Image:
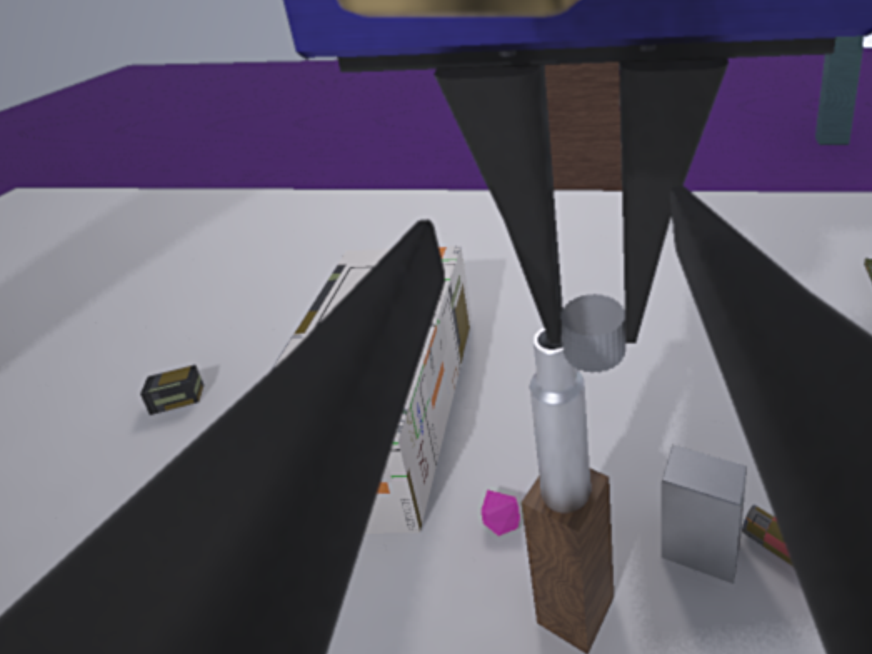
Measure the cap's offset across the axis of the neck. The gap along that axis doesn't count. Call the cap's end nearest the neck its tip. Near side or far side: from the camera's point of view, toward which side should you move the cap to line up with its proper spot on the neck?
Far side

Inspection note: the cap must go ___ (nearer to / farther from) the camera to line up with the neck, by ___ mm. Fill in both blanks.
Farther from, 7 mm

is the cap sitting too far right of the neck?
yes

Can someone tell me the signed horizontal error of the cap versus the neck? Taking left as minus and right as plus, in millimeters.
+14 mm
